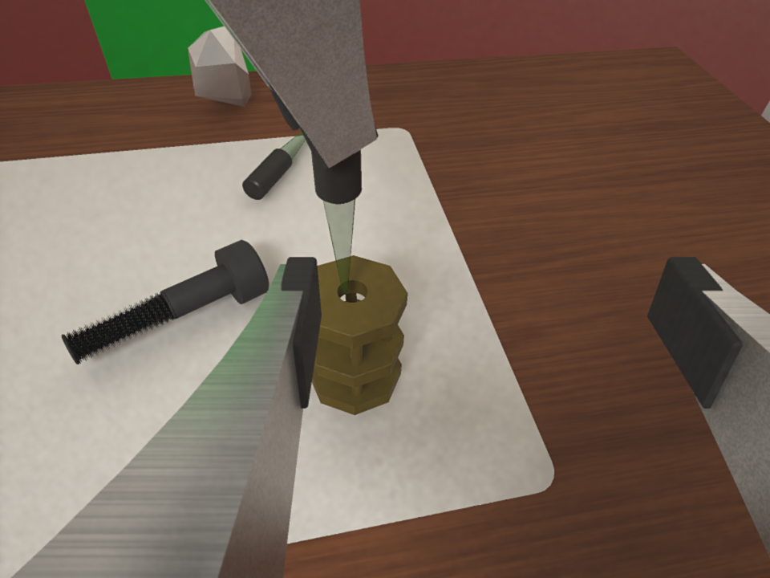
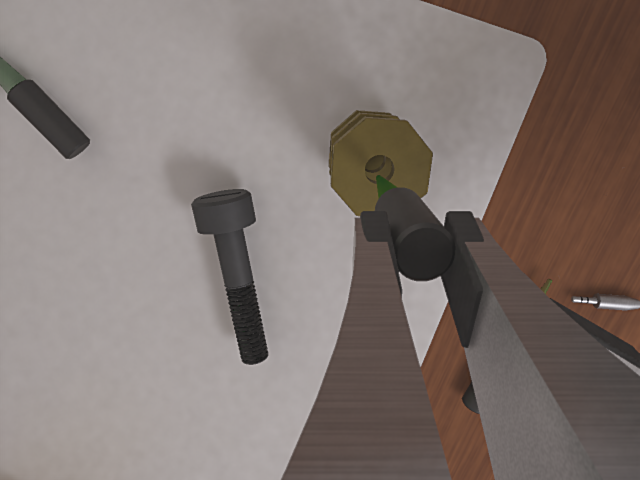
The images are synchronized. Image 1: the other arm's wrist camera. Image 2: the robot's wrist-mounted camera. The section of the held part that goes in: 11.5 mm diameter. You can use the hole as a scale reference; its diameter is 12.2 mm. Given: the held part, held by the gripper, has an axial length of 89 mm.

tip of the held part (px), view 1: (345, 291)
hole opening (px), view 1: (352, 291)
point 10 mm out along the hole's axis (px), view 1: (351, 273)
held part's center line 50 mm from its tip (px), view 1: (338, 190)
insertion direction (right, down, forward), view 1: [-0.03, 0.68, 0.73]
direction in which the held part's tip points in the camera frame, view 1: [-0.01, 0.66, 0.75]
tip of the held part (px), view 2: (378, 177)
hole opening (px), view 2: (379, 169)
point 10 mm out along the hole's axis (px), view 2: (382, 174)
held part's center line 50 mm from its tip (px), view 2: (398, 210)
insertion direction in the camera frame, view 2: [0.00, -0.30, 0.95]
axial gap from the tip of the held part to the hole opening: 1.2 mm
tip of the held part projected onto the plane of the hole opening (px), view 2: (378, 177)
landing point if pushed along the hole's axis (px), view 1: (345, 293)

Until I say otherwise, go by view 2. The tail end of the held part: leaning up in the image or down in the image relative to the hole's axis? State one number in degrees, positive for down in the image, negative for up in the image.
1

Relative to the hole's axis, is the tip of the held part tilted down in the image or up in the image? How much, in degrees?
up, 1 deg

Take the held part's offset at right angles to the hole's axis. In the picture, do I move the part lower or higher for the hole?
Move it higher in the picture.

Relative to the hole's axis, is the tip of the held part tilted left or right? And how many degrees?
left, 1 deg
